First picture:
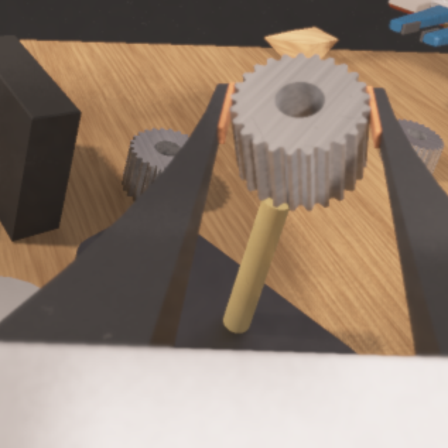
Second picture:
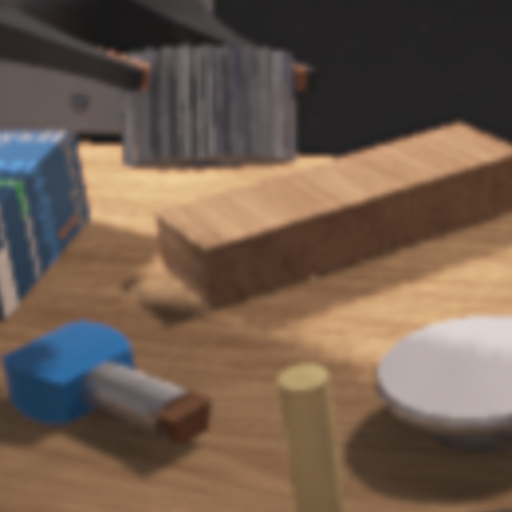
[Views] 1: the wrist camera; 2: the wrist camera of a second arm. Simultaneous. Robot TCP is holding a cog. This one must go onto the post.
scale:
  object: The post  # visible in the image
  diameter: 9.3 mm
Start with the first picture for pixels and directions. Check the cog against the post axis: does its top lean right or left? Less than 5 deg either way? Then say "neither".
left
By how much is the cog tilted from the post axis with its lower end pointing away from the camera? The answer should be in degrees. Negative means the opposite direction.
22
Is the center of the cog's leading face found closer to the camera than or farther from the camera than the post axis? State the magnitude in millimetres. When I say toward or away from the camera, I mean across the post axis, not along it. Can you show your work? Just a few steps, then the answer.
The first picture: lower end at (301, 155), post at (277, 200)
The second picture: lower end at (210, 163), post at (303, 376)
Let g be the gap along the axis, d the offset away from the first picture's camera, and s the offset to the right in the first picture
s ≈ 2.6 mm
In the first picture it looks 12.1 mm out along the axis: 0.83 g + 0.56 d = 12.1
In the second picture it looks 42.4 mm out along the axis: 0.88 g - 0.45 d - 0.17 s = 42.4
Solving: g = 34.0 mm, d = -28.8 mm
Final answer: closer, 28.8 mm
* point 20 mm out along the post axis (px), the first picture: (294, 146)
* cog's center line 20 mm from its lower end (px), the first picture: (299, 99)
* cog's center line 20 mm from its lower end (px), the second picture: (206, 59)
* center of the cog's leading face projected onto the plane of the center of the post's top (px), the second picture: (233, 323)
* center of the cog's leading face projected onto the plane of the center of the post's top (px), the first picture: (265, 261)
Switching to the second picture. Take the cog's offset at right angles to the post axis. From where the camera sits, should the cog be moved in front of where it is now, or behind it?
in front
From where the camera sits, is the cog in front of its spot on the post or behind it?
behind
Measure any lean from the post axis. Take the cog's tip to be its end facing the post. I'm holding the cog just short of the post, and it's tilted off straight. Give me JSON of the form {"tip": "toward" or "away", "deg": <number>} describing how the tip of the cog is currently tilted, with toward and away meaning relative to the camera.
{"tip": "toward", "deg": 25}
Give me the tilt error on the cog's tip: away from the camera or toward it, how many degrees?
Toward the camera, 25°
